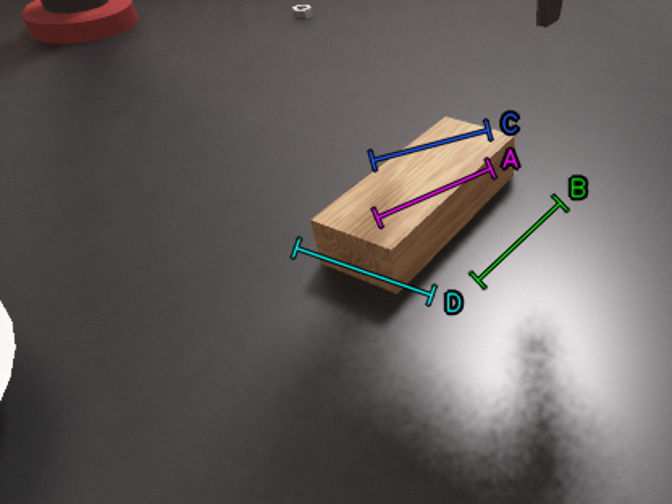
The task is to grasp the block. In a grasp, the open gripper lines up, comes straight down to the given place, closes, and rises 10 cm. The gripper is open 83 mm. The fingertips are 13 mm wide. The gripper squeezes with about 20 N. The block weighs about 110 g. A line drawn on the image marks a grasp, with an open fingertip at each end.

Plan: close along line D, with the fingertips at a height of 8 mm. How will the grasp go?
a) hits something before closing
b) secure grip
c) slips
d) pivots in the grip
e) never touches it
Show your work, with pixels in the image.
Open fingertips: (296, 248) and (431, 295)
Way in: clear.
The fingers overlap it by 21 mm from their tips.
Width at the pads: 49 mm
Once gripped, the pads press on it head-on.
Weight: about 110 g
Center of mass: (424, 194), 63 mm horizontally from the middle of where it's gripped
The pads can hold that.
Answer: b
